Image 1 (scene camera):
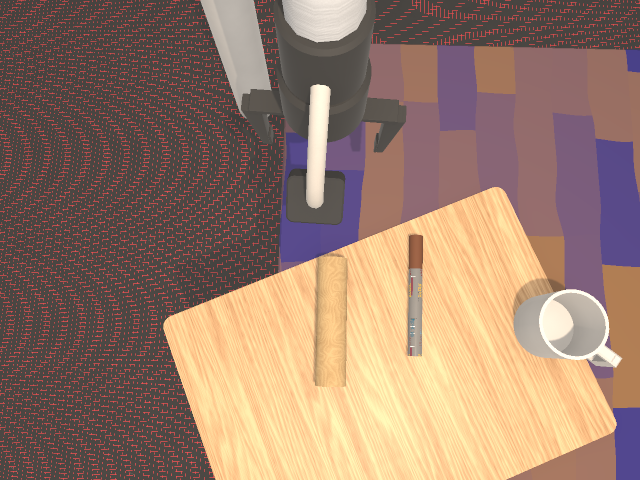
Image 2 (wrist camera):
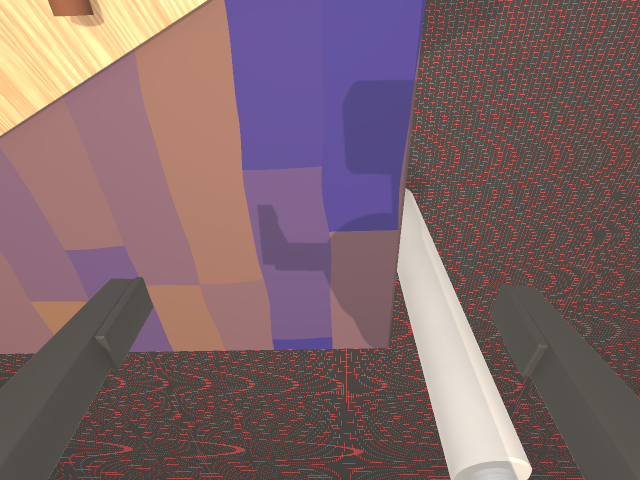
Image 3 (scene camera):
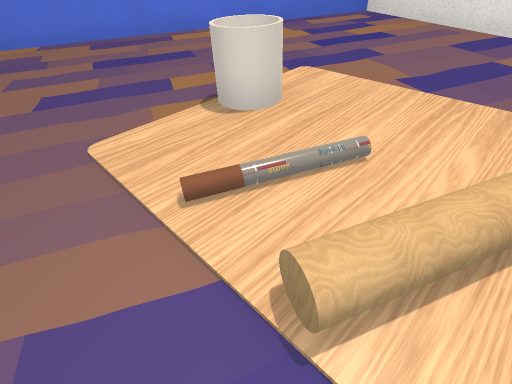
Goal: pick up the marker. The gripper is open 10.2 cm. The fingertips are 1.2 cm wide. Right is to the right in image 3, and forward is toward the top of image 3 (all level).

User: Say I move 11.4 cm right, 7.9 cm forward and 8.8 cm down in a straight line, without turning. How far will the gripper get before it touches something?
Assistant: All the way
